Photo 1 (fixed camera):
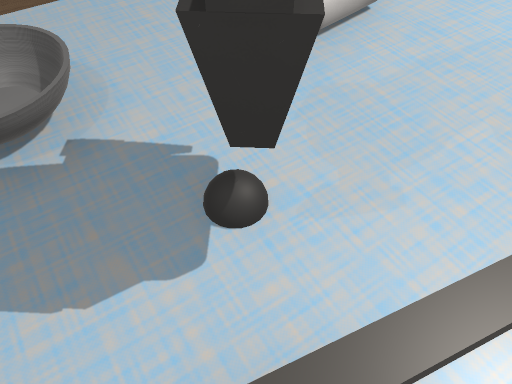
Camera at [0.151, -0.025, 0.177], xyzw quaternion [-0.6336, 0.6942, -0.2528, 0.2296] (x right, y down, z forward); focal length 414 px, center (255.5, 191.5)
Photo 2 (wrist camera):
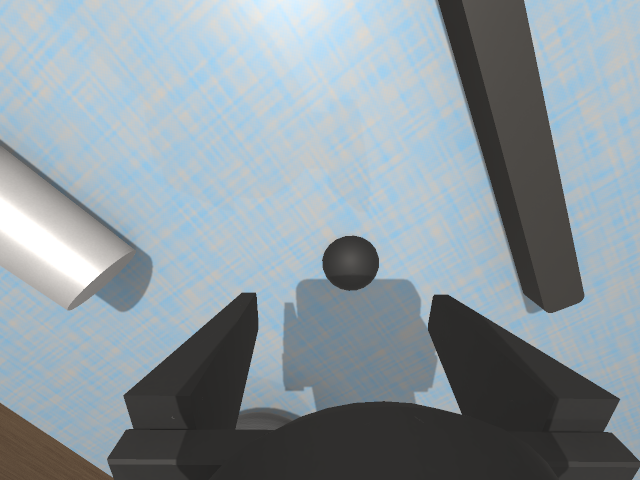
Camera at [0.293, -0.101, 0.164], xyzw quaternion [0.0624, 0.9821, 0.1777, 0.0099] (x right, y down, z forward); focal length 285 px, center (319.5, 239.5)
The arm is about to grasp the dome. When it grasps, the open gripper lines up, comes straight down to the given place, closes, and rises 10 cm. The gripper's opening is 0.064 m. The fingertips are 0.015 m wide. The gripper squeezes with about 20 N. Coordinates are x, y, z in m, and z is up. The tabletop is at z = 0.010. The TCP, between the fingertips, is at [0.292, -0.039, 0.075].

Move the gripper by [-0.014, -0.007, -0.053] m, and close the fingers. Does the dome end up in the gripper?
No.
